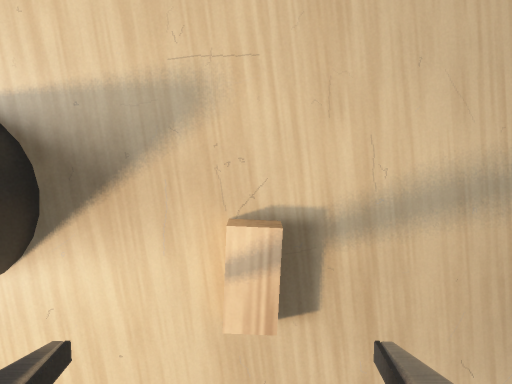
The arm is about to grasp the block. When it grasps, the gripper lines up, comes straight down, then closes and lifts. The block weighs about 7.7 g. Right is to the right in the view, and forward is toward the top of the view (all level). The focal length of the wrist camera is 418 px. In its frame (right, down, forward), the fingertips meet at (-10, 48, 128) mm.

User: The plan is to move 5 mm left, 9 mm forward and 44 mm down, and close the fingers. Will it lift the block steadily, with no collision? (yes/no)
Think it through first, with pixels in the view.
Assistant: Open fingertips: (104, 274) and (330, 274)
Their height above the table: 5 mm
Way in: clear.
The fingers overlap it by 9 mm from their tips.
Width at the pads: 21 mm
Once gripped, the pads press on it head-on.
Weight: about 7.7 g
Center of mass: (252, 275), 1 mm horizontally from the middle of where it's gripped
The pads can hold that.
Answer: yes
